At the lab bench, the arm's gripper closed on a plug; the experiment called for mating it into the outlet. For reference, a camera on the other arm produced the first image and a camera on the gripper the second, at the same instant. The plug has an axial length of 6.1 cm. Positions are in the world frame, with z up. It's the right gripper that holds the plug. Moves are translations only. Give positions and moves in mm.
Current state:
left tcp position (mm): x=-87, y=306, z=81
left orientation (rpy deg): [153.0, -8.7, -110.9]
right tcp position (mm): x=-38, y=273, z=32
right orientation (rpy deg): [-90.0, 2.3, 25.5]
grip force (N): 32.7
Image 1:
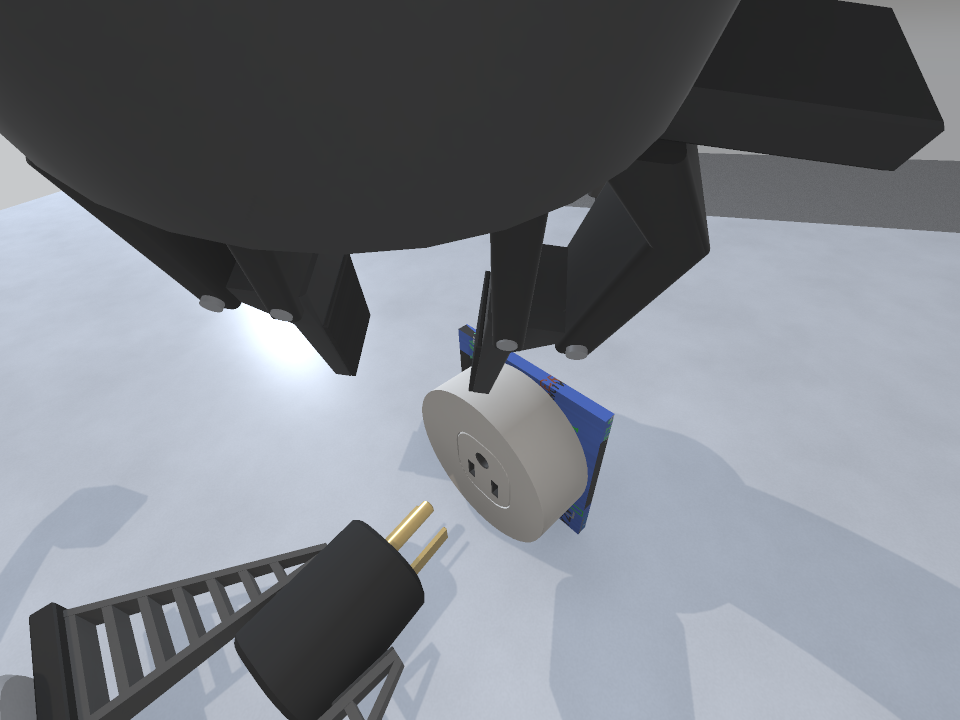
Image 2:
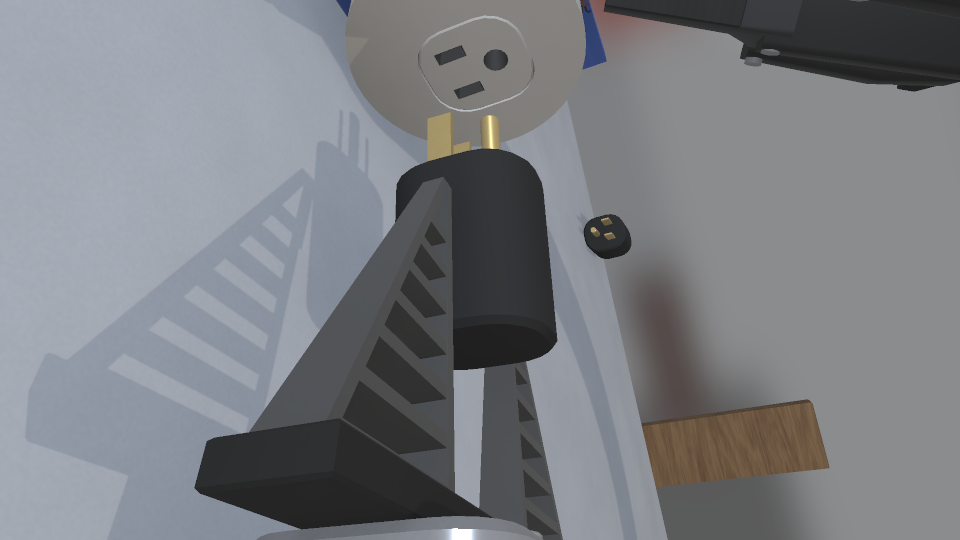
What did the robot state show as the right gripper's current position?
x=-38, y=273, z=32
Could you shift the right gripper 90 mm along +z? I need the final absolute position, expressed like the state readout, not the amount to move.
x=-38, y=273, z=122
